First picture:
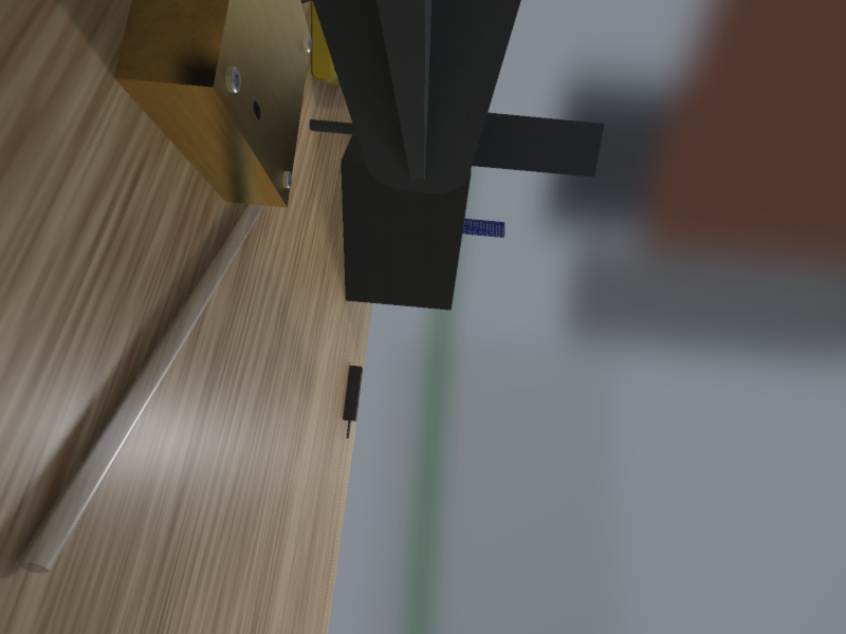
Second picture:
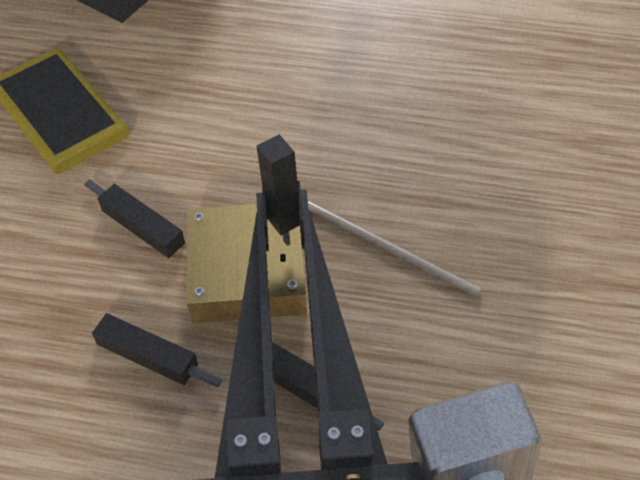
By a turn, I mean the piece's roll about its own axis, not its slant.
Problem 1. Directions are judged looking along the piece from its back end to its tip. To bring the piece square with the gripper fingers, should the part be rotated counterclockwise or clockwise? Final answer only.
Clockwise

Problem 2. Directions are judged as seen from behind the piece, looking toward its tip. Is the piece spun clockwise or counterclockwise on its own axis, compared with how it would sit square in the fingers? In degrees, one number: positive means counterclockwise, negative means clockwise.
28.0

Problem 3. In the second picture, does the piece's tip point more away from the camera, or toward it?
Away

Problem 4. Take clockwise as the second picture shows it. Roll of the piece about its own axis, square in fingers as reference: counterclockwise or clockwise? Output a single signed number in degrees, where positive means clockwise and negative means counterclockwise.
-28.0
